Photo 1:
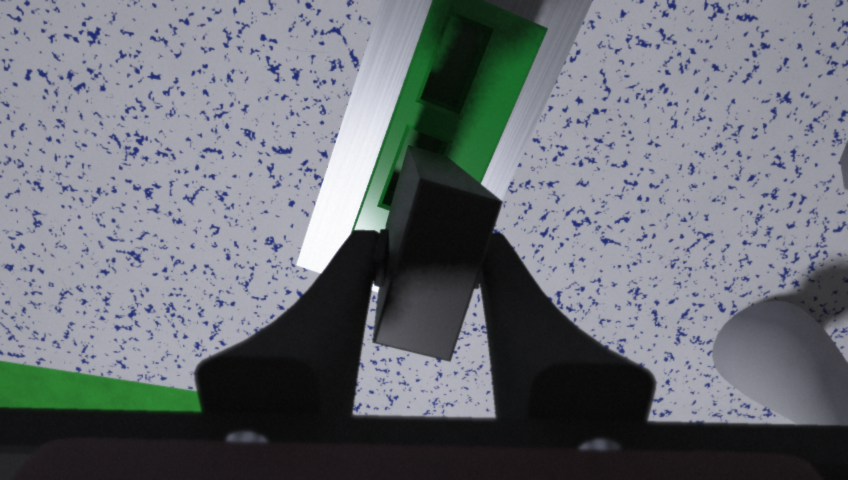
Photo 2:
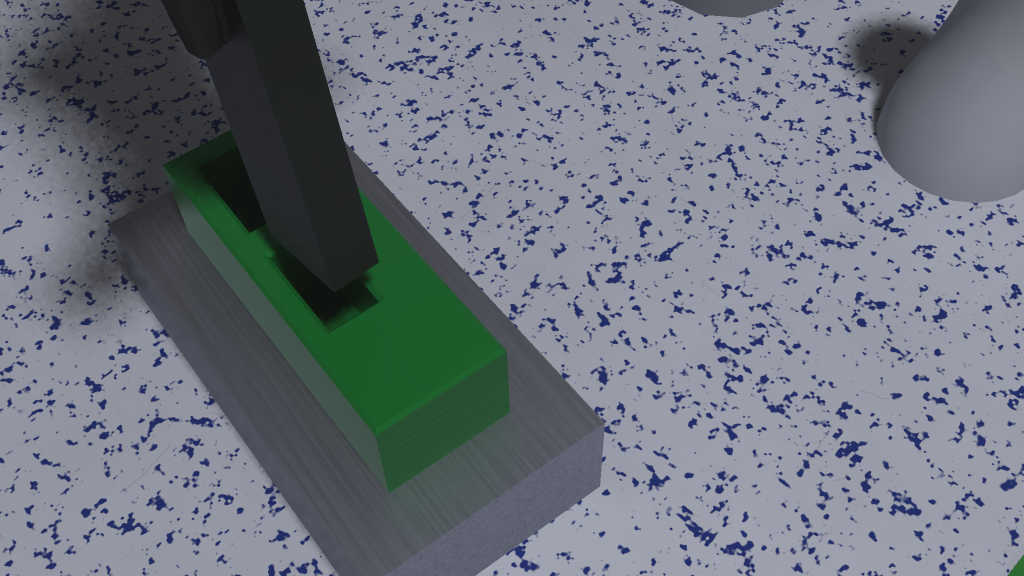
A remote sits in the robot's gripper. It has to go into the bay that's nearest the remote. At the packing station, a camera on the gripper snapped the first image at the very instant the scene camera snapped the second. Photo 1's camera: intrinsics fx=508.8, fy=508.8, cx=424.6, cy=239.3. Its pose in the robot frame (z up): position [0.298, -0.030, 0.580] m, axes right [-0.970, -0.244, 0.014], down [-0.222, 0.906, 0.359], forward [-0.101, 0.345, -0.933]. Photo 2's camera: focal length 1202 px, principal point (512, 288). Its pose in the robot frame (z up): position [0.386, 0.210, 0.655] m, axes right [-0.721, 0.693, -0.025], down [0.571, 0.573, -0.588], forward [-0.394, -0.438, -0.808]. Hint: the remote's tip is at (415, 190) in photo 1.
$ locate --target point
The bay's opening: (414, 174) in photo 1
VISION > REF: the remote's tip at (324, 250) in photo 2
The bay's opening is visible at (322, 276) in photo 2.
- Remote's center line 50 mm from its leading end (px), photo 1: (421, 215)
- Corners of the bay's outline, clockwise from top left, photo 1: (409, 128), (448, 143), (419, 217), (381, 204)
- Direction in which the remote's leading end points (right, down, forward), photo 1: [-0.05, -0.23, 0.97]
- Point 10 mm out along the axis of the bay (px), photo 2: (317, 255)
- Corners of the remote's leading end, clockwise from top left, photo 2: (274, 236), (314, 211), (376, 263), (335, 291)
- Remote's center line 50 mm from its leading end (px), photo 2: (278, 111)
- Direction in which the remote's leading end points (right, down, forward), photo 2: [0.11, 0.66, 0.74]
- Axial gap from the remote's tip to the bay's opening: 0.0136 m
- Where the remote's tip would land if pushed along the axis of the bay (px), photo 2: (331, 279)
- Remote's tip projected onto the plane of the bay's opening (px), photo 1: (415, 181)
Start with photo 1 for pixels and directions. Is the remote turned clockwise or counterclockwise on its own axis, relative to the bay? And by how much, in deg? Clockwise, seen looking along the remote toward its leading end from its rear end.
Counterclockwise, 4°
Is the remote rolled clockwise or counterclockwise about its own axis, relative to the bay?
Counterclockwise
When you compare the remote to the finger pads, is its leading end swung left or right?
Left
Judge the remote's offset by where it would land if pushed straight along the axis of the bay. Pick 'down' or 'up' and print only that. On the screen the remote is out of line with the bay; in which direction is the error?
down
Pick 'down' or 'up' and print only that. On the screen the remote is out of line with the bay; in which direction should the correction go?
up
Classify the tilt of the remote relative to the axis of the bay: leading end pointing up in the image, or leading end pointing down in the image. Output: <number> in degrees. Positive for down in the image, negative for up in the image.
7
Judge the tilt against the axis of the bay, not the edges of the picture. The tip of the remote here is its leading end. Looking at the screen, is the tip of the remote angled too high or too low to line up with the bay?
Too low
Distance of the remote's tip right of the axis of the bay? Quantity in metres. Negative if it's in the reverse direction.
0.0005
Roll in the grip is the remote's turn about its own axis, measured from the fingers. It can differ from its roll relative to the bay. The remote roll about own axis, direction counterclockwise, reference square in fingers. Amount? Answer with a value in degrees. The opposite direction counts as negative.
-15
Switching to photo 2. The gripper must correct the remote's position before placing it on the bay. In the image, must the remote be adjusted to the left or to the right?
To the left
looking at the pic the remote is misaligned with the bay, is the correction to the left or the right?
to the left
